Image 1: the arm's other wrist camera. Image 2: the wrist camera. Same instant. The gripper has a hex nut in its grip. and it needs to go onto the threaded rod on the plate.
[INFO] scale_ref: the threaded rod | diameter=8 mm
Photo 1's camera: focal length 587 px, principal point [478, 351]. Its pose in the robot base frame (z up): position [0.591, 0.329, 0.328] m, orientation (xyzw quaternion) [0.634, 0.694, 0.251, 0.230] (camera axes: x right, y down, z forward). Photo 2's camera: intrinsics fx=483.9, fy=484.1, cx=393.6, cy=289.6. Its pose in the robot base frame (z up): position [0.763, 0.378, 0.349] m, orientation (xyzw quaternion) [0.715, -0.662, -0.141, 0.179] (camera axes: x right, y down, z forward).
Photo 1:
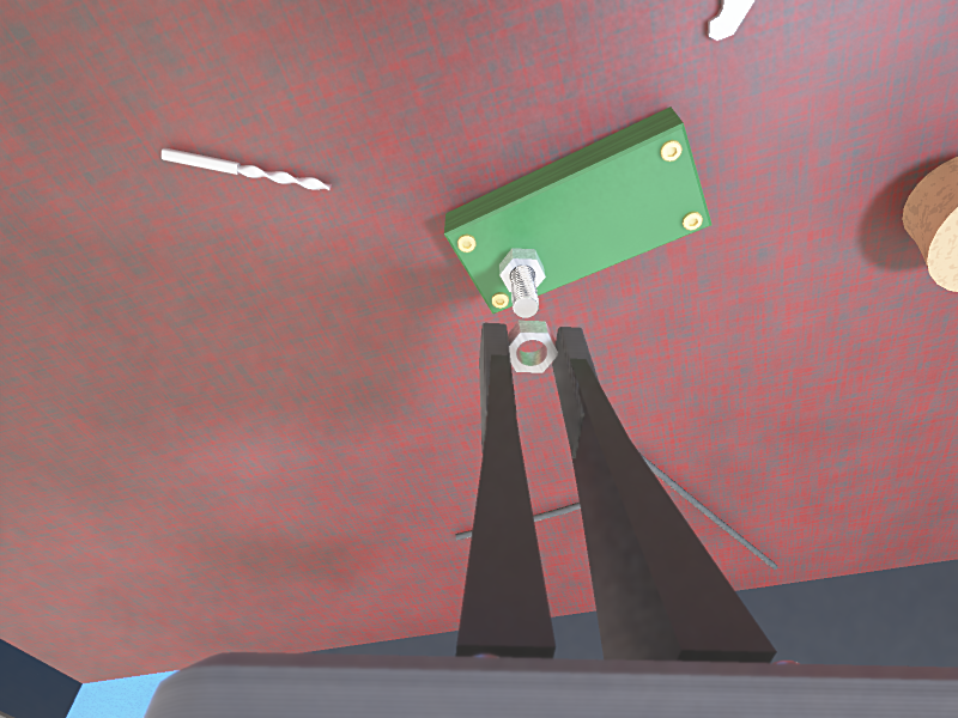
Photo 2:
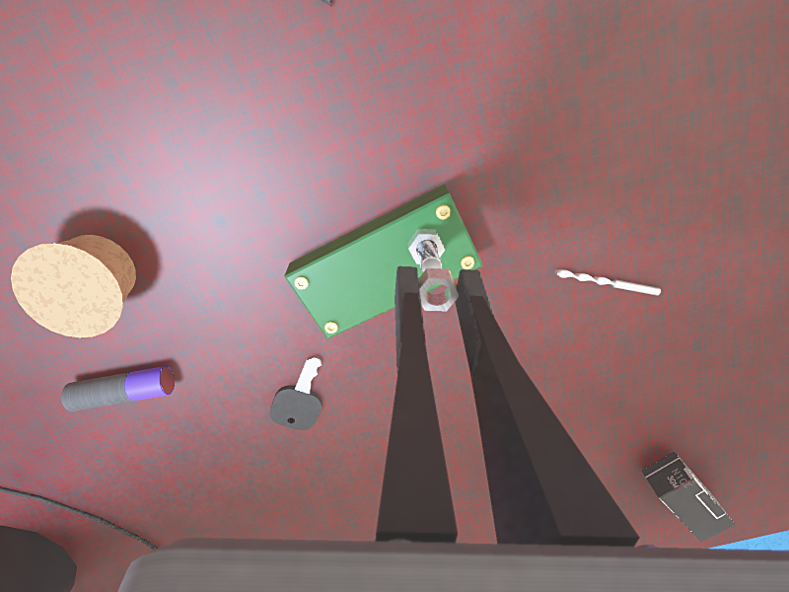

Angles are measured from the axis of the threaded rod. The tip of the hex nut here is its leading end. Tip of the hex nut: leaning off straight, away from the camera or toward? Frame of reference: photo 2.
Toward
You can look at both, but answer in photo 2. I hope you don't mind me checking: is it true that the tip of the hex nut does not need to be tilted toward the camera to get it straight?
Yes
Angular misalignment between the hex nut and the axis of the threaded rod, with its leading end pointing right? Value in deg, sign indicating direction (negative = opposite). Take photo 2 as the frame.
3
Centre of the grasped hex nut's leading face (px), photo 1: [529, 339]
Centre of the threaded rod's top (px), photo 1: [525, 308]
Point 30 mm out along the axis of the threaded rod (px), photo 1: [532, 374]
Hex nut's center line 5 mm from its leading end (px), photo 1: [531, 349]
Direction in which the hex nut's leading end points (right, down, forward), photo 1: [-0.02, -0.54, 0.84]
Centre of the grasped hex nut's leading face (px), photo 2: [435, 284]
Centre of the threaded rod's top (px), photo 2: [431, 266]
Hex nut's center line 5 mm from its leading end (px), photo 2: [437, 292]
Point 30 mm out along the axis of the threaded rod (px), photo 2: [441, 304]
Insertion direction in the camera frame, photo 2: [-0.04, -0.44, 0.90]
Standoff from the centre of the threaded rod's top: 15 mm
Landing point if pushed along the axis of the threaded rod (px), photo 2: [431, 266]
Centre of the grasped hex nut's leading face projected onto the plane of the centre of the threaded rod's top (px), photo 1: [526, 308]
